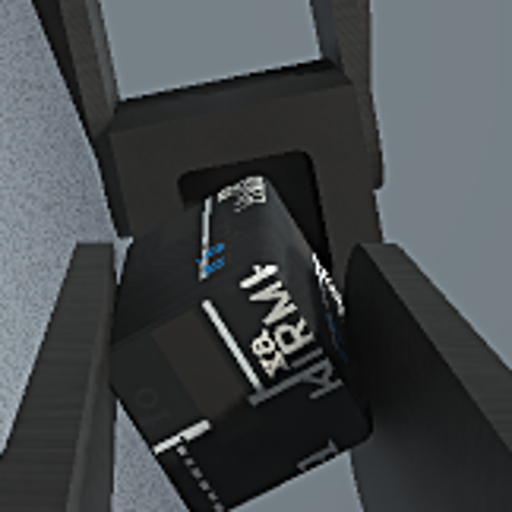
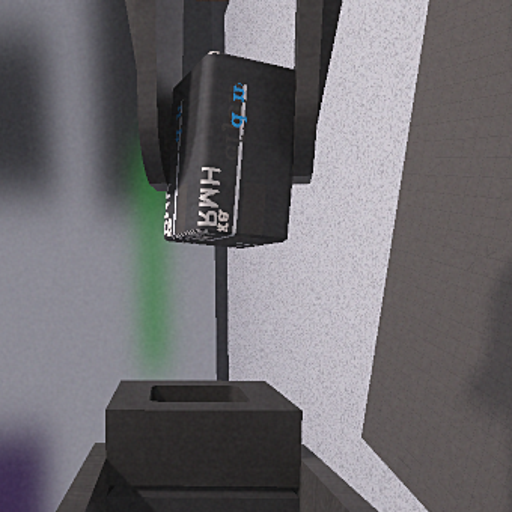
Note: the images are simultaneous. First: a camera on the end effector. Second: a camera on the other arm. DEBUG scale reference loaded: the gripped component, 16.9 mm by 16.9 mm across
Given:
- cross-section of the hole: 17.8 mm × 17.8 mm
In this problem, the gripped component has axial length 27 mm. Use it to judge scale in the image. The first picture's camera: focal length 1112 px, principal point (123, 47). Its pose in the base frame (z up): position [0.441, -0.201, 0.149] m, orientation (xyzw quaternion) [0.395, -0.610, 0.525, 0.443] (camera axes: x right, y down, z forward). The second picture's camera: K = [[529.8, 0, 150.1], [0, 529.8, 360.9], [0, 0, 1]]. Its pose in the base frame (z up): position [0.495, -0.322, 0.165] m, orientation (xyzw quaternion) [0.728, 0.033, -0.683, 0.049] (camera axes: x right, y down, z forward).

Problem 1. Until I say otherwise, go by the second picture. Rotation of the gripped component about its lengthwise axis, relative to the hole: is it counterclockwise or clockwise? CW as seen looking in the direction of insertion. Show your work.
Across its tip, its midline runs from (180, 236) to (262, 245)
Matched to the hole, that would run from (177, 238) to (268, 243)
So it's rolled about 20° counterclockwise
Final answer: counterclockwise
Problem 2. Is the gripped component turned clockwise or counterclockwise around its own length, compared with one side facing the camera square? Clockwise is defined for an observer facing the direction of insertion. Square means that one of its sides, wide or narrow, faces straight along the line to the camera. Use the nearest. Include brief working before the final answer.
Across its tip, its midline runs from (180, 236) to (262, 245)
Square to the camera, that would run from (177, 239) to (268, 243)
So it's rolled about 26° counterclockwise
Final answer: counterclockwise
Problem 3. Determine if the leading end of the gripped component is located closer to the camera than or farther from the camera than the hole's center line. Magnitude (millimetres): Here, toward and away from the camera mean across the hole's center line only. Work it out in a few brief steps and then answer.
The second picture: tip at (222, 241), hole at (197, 393)
The first picture: tip at (232, 276), hole at (254, 227)
Let g be the gap along the axis, d the offset away from the second picture's camera, and s the offset to the right in the second picture
s ≈ 4.2 mm
In the second picture it looks 26.8 mm out along the axis: 0.98 g + 0.17 d = 26.8
In the first picture it looks 4.3 mm out along the axis: 0.31 g + 0.94 d - 0.15 s = 4.3
Solving: g = 28.0 mm, d = -4.0 mm
Final answer: 4.0 mm closer
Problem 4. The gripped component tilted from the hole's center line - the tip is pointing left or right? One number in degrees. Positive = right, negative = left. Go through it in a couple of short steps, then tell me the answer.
Tip at (222, 241)
20 mm back along its center line: (231, 122)
If it were straight, that would be at (224, 122)
The difference has a component of 7.0 px right
At about 5.88 px/mm, that's 7.0 / 5.88 = 1.2 mm
Its rear end leans asin(1.2 / 20) = 3° that way, so its tip points left
Final answer: -3
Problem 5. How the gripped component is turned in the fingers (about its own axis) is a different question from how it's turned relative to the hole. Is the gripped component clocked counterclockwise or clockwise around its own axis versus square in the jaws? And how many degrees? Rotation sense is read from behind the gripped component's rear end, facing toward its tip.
32° counterclockwise
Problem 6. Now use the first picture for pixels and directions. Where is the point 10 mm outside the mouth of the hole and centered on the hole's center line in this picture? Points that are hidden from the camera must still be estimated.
(261, 252)
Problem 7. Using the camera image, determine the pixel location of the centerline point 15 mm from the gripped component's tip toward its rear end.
(233, 335)
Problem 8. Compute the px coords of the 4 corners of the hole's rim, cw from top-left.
(173, 174), (310, 147), (336, 279), (200, 304)
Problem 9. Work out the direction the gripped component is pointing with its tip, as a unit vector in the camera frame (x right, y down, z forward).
[0.09, -0.16, 0.98]
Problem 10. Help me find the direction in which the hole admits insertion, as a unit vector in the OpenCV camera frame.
[0.03, -0.14, 0.99]
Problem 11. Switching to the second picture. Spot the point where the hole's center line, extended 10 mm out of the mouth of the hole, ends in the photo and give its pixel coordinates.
(197, 340)
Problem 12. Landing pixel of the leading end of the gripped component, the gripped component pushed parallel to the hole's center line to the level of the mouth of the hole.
(220, 397)
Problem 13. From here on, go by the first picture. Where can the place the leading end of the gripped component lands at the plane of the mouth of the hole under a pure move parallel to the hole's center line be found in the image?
(218, 201)
